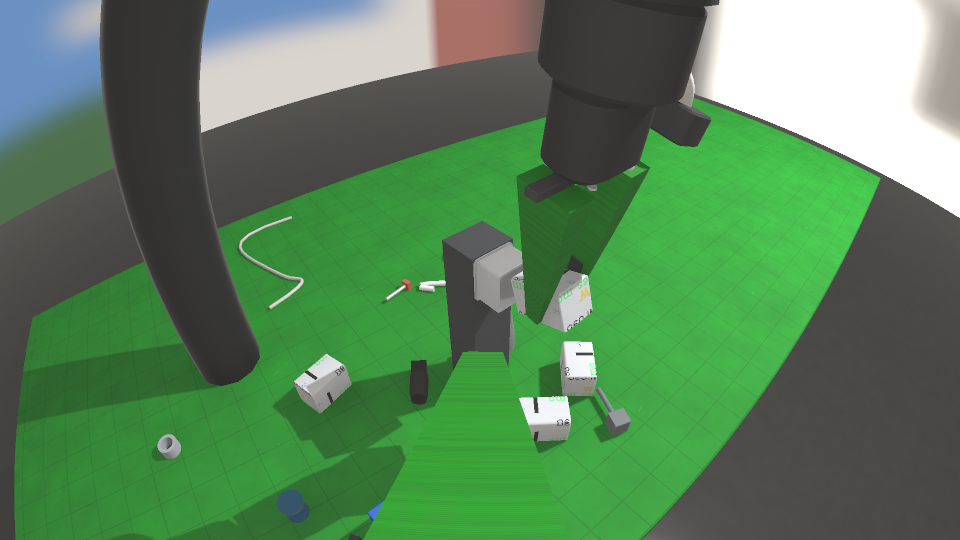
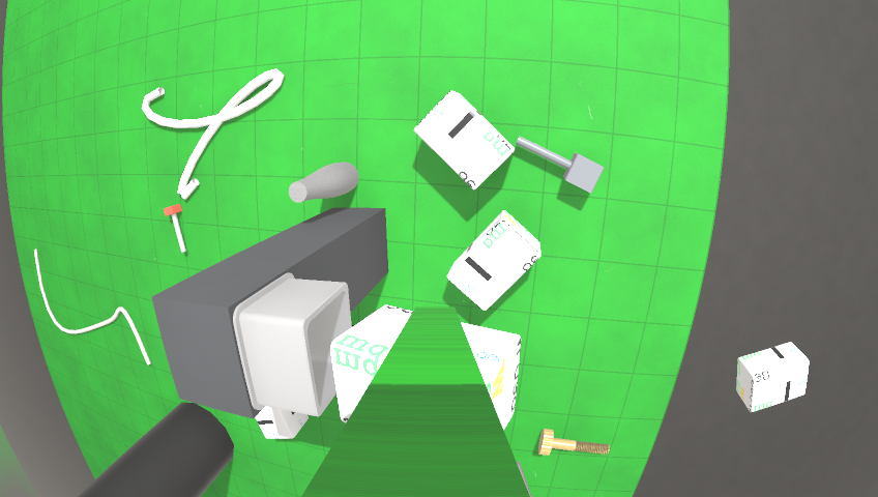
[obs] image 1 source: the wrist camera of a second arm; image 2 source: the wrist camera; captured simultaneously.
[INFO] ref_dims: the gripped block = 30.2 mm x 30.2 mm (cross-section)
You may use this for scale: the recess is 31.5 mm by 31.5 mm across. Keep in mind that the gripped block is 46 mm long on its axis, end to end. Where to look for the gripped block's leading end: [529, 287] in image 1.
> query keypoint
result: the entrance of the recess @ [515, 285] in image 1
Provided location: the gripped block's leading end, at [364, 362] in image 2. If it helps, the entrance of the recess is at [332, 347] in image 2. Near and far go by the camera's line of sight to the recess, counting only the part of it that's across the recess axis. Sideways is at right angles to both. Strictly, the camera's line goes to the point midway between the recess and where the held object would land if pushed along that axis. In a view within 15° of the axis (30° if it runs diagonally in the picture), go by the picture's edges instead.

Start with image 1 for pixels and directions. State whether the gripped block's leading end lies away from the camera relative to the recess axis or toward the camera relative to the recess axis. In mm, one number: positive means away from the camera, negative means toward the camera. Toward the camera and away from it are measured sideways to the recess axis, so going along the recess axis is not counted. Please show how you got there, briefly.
Image 1: tip at [529, 287], recess at [515, 285]
Image 2: tip at [364, 362], recess at [332, 347]
Let g be the gap along the axis, d the offset away from image 1's camera, and s the offset downward in image 1
s ≈ -4.7 mm
In image 1 it looks 9.0 mm out along the axis: 0.85 g + 0.53 d = 9.0
In image 2 it looks 3.5 mm across the axis (down is positive): -0.95 d + 0.3 s = 3.5
Solving: g = 13.8 mm, d = -5.2 mm
So: -5.2
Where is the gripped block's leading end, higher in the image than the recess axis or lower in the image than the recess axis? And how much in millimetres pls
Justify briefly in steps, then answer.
Tip at [529, 287], recess at [515, 285]
Gap along the axis ≈ 14.0 mm
Pushed straight in, it lands at [515, 278]
Its miss has a component of 6.3 px up in the image
Scale that way ≈ 1.34 px/mm
Offset = 6.3 / 1.34 = 4.7 mm
So: Higher, 4.7 mm
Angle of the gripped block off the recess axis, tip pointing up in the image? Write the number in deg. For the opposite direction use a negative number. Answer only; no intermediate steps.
-10
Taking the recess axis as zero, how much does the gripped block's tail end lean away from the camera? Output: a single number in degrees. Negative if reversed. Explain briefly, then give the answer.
Tip at [529, 287]
30 mm back along its center line: [559, 297]
If it were straight, that would be at [560, 307]
The difference has a component of 4.4 px toward the camera
At about 0.64 px/mm, that's 4.4 / 0.64 = 6.9 mm
Its tail end leans asin(6.9 / 30) = 13° that way, so its tip points away from the camera
So: -13
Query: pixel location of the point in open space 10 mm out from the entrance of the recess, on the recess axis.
[524, 292]
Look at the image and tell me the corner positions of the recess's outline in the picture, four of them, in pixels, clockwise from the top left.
[500, 278], [530, 260], [528, 292], [499, 310]
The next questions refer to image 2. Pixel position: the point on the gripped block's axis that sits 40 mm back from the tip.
[481, 398]
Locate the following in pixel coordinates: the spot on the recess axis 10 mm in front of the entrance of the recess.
[360, 350]
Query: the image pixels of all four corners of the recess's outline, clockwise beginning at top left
[306, 325], [346, 288], [353, 364], [319, 410]
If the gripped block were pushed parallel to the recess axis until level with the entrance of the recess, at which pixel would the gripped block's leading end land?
[324, 357]
